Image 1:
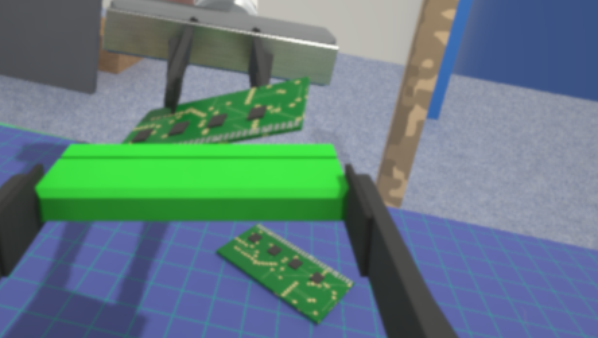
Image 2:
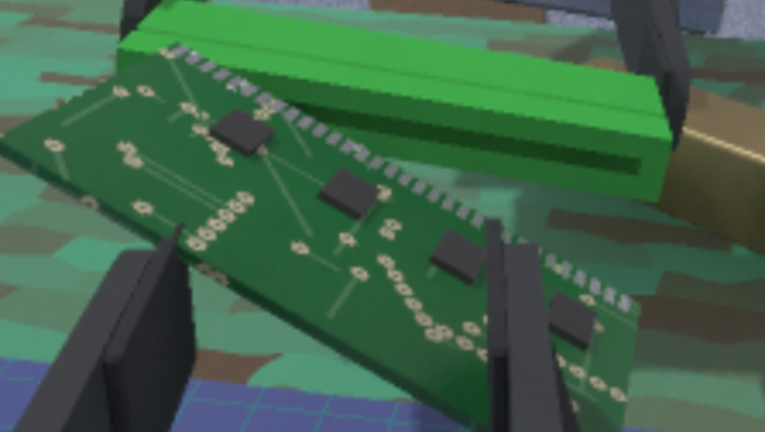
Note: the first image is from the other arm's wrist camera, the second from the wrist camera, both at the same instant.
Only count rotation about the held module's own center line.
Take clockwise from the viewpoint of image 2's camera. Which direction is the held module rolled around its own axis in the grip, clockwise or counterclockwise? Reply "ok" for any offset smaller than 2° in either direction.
clockwise

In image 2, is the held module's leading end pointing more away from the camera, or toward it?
away

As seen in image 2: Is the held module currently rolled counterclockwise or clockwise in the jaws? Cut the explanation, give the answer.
clockwise

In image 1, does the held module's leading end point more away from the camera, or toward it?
toward
